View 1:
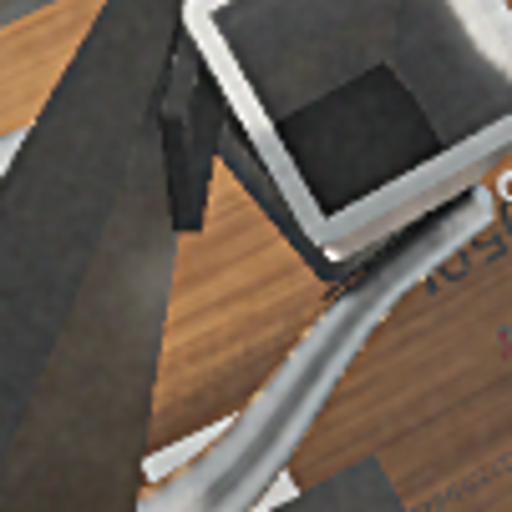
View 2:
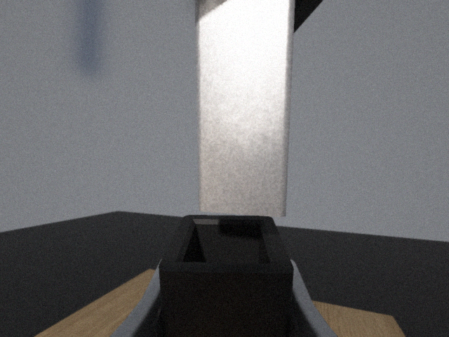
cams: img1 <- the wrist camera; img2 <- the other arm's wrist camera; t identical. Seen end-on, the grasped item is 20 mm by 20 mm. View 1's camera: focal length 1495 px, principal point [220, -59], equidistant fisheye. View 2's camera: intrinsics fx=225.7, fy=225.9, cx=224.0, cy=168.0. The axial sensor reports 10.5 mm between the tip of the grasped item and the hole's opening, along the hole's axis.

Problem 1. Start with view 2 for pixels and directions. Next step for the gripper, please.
Swing the grasped item's tail end 3 degrees toward the viewer, pivoting on its tip. Twist it 10 degrees anticlockwise, as seen from its tail end. Shift the grasped item 4.8 mm to the left. Then slide it straight in.
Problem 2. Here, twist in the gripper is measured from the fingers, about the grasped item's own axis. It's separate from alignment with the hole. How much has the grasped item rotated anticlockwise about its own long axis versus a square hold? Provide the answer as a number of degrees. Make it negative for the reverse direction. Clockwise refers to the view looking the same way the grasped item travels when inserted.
30
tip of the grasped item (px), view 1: [365, 151]
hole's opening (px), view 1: [344, 126]
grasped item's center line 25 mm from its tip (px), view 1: [366, 130]
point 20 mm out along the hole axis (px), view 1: [335, 114]
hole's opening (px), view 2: [226, 237]
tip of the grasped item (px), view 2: [244, 201]
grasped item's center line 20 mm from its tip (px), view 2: [246, 124]
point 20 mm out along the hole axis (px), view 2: [227, 166]
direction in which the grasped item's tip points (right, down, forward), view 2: [0.00, 0.99, 0.15]
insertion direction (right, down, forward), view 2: [0.00, 0.98, 0.20]
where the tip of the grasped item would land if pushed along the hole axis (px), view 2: [244, 237]
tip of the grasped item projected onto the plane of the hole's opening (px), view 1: [368, 155]
